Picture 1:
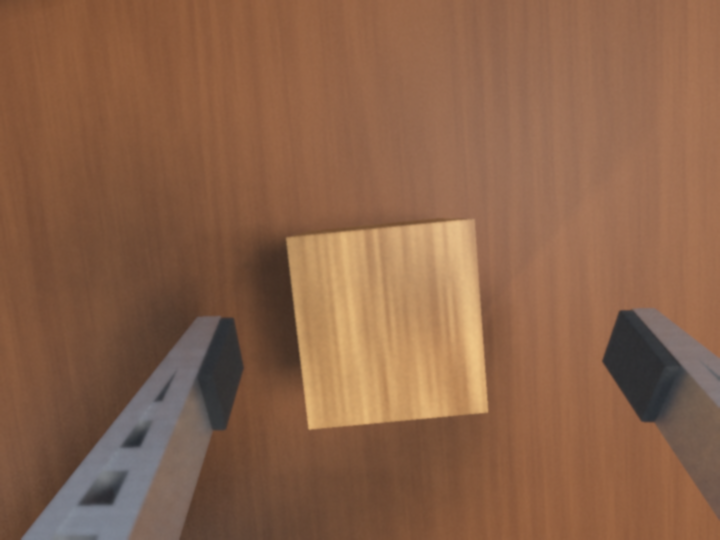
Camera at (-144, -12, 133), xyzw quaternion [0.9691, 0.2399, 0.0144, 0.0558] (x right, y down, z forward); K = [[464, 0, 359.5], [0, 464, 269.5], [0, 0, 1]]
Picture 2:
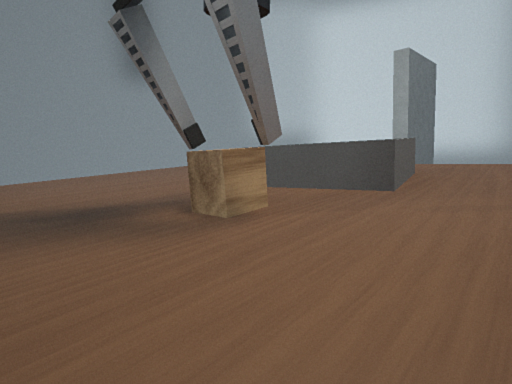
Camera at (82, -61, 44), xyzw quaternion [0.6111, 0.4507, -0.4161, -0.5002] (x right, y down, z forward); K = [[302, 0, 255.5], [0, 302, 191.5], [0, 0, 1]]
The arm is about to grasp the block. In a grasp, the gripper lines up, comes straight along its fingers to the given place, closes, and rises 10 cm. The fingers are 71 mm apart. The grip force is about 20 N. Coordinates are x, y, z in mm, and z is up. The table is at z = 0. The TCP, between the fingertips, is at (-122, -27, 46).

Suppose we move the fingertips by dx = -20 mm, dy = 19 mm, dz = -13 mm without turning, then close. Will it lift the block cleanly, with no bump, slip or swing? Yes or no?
Yes
